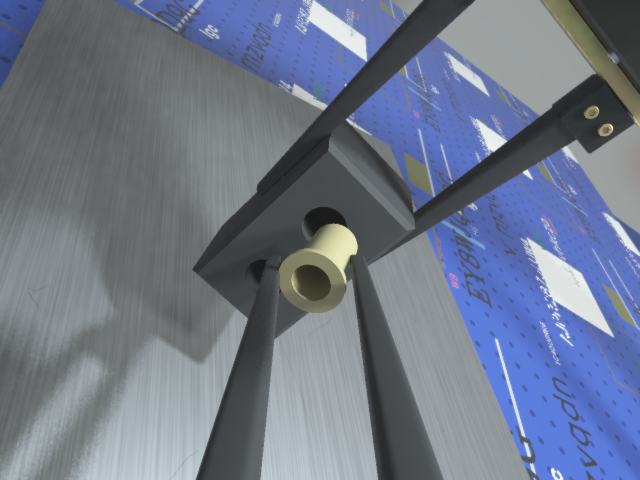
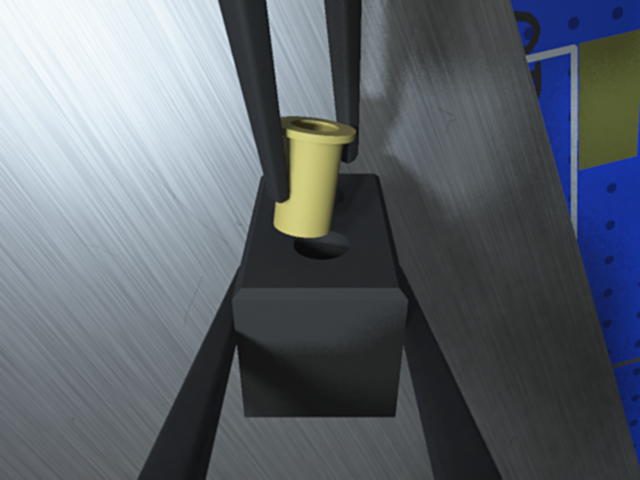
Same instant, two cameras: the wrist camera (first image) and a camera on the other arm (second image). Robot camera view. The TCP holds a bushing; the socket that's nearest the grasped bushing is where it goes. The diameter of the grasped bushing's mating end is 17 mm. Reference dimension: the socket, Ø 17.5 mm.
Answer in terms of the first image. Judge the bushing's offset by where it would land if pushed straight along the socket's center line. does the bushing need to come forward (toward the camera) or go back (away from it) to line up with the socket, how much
forward, 2.5 mm

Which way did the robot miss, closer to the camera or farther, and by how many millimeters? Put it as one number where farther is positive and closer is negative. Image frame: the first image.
+2.5 mm

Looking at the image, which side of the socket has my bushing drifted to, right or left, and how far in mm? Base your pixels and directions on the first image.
Right, 5.4 mm

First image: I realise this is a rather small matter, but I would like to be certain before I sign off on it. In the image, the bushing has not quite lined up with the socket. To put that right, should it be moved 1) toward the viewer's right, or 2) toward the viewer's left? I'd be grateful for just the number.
2

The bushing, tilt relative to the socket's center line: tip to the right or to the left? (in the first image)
right
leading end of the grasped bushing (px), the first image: [335, 244]
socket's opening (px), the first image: [324, 227]
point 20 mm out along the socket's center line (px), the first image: [318, 251]
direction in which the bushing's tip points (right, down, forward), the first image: [0.29, -0.41, 0.87]
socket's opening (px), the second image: [321, 244]
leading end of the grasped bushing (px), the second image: [302, 225]
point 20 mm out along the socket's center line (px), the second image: [321, 184]
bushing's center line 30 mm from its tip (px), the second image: [314, 125]
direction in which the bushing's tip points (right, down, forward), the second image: [-0.13, 0.91, 0.40]
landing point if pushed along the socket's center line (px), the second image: [302, 246]
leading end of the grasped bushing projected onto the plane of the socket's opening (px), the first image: [336, 236]

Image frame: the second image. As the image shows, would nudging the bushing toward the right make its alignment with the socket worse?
No

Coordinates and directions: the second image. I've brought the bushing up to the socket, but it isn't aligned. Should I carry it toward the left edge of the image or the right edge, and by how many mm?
The right edge, 5.9 mm
